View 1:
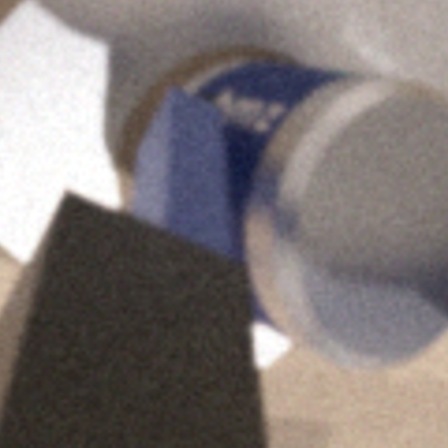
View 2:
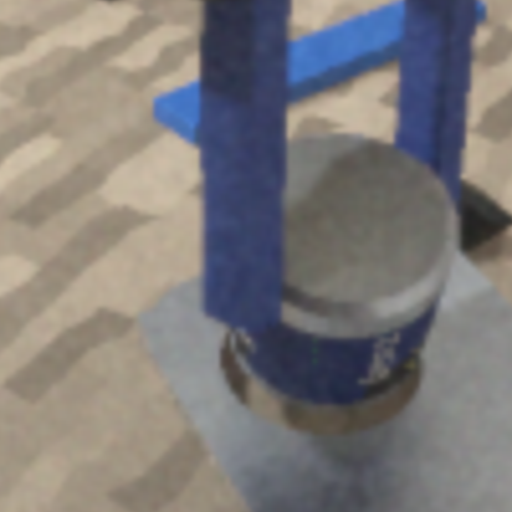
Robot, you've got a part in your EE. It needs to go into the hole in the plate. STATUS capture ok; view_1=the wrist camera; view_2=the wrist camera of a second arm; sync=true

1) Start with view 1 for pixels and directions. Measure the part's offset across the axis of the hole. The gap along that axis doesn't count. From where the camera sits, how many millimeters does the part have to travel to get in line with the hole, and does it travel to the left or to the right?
1.2 mm, to the right
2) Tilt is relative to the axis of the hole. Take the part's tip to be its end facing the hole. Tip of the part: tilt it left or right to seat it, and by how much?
Right by 16°
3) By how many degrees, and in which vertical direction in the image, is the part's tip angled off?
6° down
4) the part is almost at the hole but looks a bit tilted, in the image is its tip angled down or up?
its tip is angled down.
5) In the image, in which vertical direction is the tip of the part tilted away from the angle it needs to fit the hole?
Down
